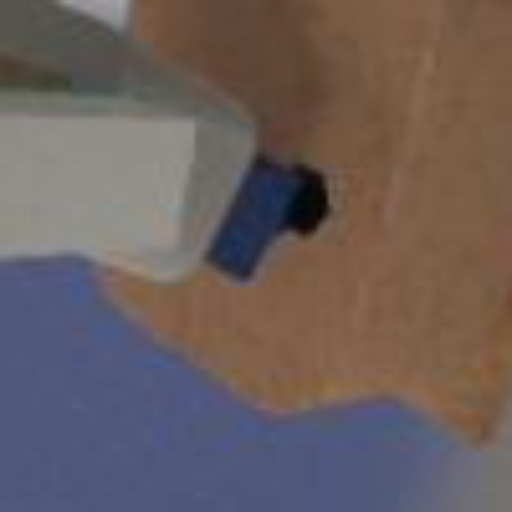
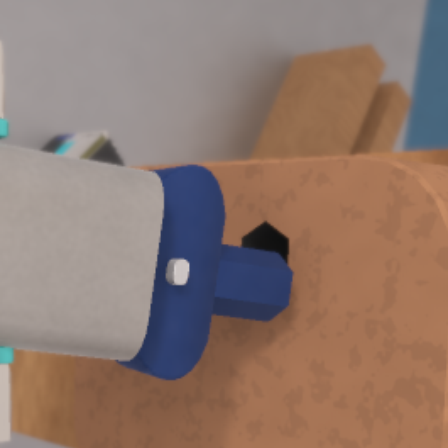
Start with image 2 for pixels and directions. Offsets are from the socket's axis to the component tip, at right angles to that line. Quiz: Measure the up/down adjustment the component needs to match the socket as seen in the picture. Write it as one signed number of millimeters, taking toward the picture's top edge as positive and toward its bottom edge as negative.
+3.7 mm
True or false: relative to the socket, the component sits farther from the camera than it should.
False
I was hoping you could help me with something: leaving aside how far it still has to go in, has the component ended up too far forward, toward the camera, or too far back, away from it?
forward
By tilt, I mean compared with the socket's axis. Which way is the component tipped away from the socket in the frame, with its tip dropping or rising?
dropping
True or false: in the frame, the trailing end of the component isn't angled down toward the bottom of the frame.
True
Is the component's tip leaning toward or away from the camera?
It's leaning toward the camera.
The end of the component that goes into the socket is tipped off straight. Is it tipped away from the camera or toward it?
toward
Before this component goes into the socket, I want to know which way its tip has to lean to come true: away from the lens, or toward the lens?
Away from the lens
